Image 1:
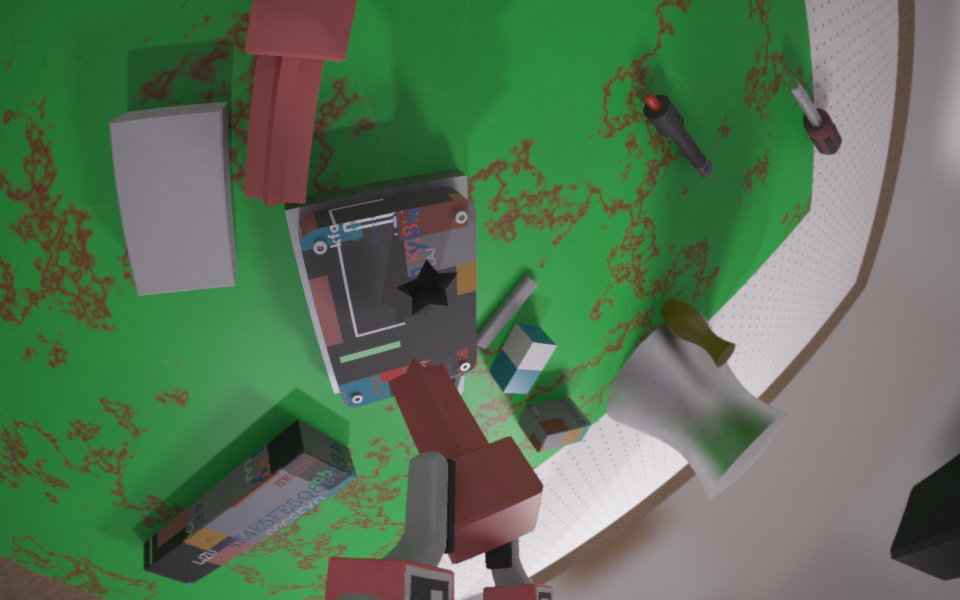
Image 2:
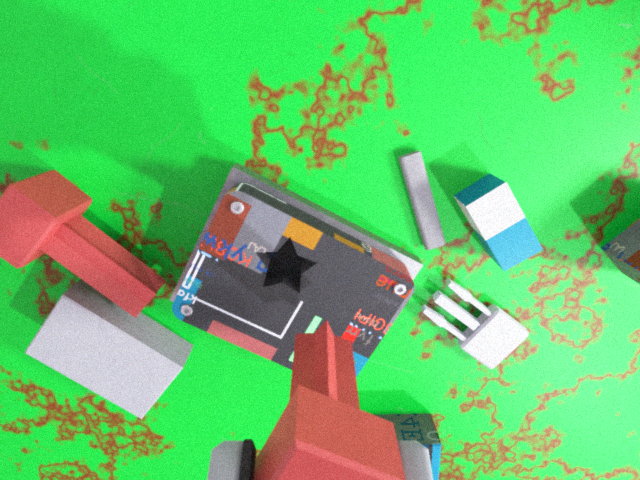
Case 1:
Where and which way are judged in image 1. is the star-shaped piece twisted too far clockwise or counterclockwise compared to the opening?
counterclockwise

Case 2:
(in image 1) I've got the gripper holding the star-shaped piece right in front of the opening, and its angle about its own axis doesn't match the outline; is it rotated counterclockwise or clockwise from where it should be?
It's rotated 2.0° counterclockwise from where it should be.

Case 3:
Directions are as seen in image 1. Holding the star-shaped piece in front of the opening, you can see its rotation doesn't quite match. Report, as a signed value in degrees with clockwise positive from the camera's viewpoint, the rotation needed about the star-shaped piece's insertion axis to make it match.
+2.0 degrees

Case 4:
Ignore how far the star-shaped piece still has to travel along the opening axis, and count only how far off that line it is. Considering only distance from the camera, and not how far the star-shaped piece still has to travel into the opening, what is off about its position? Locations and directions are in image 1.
It is too far from the camera

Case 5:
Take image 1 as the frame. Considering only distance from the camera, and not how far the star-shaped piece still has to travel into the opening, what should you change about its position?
Move it closer to the camera

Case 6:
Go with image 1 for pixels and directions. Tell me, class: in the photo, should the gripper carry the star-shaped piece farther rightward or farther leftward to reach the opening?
It should carry it farther rightward.

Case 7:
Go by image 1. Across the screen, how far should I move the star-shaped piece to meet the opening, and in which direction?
18 mm to the right
